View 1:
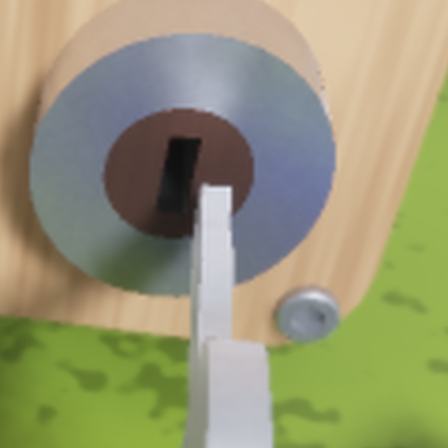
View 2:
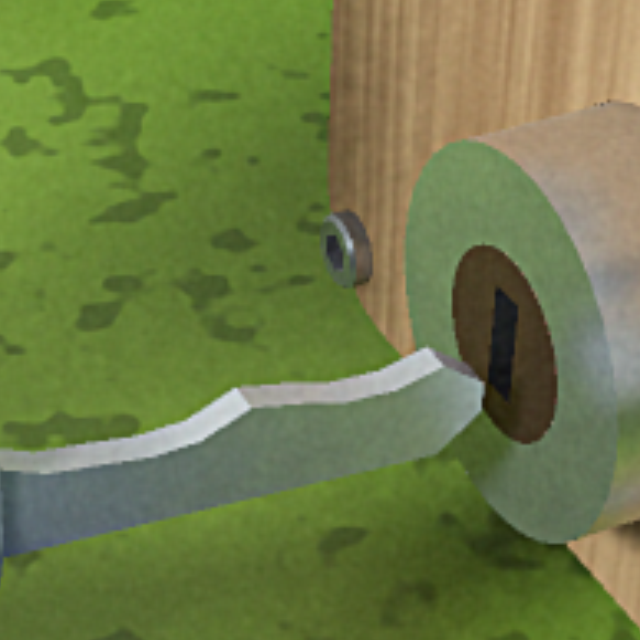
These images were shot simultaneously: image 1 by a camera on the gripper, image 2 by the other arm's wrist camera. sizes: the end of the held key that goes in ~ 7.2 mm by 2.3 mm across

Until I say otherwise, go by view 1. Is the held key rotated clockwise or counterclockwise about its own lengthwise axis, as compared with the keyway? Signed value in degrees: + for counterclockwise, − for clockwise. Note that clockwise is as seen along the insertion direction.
3
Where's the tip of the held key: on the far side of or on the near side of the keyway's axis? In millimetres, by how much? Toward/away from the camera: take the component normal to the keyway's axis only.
Far side, 0.8 mm
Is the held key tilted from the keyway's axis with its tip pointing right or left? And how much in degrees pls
Right, 1°
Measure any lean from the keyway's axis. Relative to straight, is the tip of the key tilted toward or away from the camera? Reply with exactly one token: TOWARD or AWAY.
AWAY
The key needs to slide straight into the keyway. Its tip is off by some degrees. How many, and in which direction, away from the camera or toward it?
3 degrees, away from the camera.
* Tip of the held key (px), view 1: (211, 202)
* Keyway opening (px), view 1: (177, 175)
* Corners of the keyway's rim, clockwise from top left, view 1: (169, 135), (201, 138), (185, 214), (154, 210)
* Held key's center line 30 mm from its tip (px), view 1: (211, 405)
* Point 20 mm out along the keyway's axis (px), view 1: (178, 301)
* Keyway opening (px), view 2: (503, 344)
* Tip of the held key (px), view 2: (473, 387)
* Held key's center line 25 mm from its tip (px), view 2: (102, 472)
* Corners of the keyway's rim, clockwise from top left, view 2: (496, 283), (519, 307), (509, 404), (488, 380)
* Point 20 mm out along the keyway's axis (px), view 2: (222, 426)
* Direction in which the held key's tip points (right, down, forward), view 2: [0.92, -0.21, 0.31]
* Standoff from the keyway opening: 3.9 mm
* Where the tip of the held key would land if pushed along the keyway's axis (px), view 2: (526, 371)
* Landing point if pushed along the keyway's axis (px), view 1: (210, 180)
